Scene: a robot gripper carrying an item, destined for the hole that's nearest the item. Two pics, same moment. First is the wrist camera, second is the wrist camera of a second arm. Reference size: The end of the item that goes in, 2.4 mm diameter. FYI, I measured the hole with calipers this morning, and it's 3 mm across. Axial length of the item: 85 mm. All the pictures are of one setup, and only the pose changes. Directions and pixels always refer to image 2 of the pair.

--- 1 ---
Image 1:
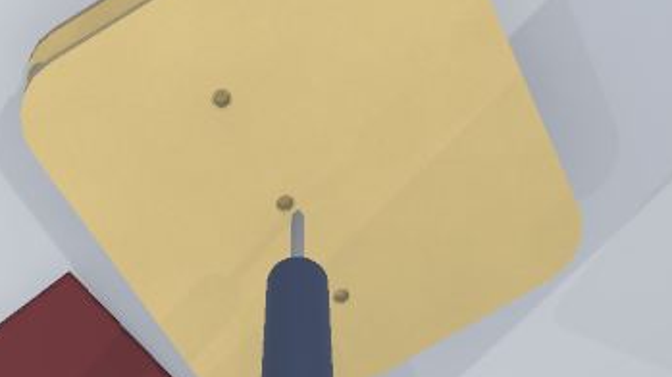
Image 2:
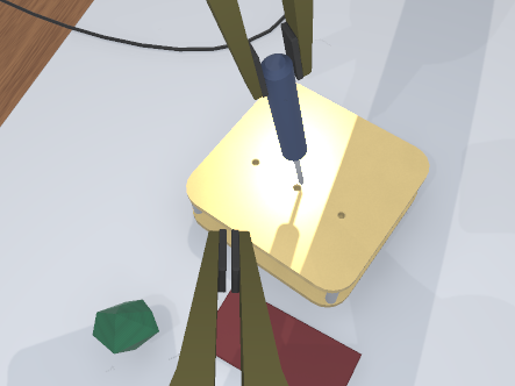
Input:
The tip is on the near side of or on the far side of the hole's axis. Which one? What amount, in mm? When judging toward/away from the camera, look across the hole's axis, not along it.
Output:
far side, 0.6 mm
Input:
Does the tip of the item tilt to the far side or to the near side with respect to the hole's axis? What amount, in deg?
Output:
far side, 4.8°
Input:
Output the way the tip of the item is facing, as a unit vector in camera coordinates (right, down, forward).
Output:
[0.20, 0.37, 0.91]

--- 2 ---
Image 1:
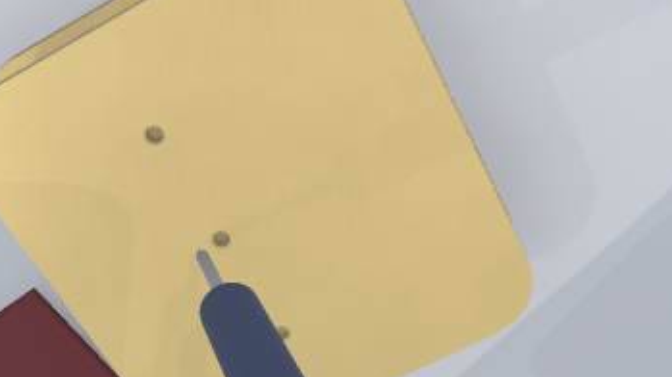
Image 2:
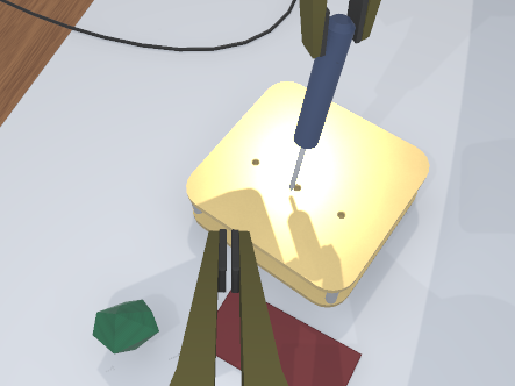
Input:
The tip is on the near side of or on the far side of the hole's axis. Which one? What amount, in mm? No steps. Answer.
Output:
near side, 3.1 mm
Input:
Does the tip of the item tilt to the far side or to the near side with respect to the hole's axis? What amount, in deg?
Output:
near side, 12.1°
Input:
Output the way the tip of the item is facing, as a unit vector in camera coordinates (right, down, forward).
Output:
[-0.12, 0.60, 0.79]

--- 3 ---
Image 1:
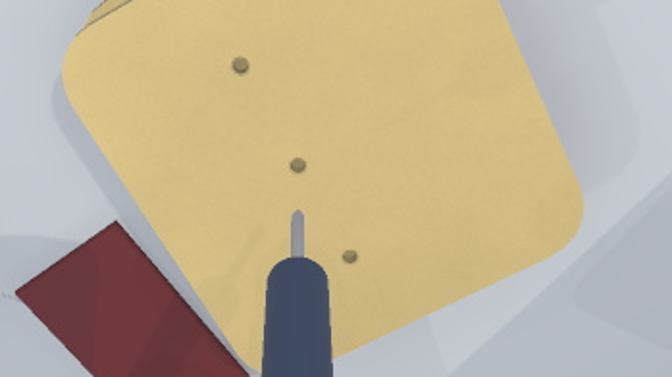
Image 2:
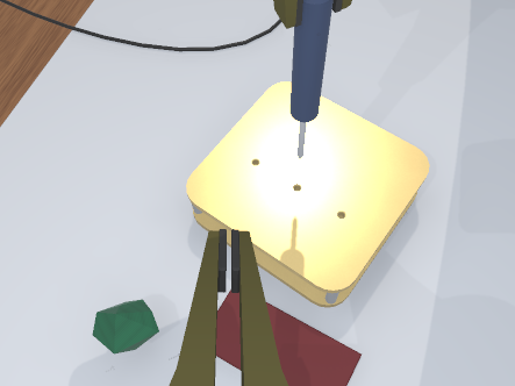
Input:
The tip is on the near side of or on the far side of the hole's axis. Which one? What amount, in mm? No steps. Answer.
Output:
0.0 mm
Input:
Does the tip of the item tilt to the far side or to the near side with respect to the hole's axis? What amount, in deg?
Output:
0.0°
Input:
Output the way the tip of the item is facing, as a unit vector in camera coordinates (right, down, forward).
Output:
[0.05, 0.44, 0.90]

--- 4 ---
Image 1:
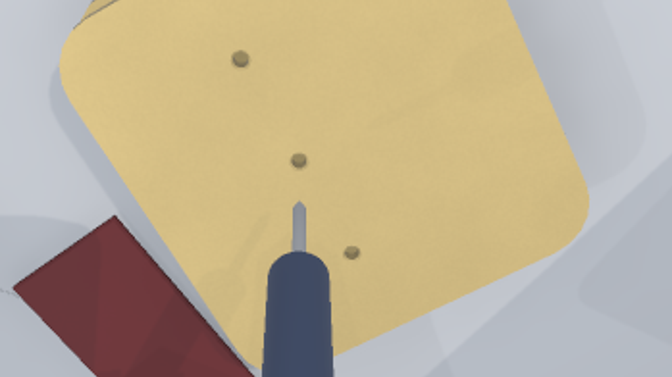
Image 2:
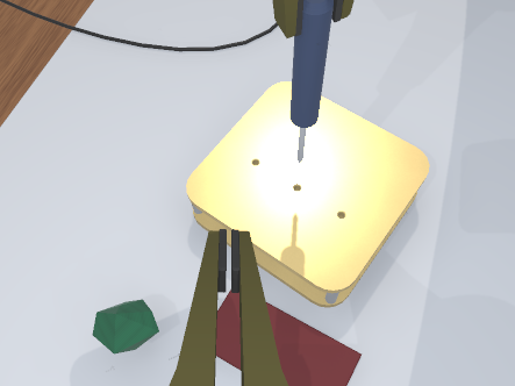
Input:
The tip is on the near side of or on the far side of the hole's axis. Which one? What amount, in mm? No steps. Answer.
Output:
0.0 mm
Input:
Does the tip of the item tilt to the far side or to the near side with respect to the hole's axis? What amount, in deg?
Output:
far side, 0.6°
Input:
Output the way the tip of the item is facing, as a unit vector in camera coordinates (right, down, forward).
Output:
[0.05, 0.43, 0.90]
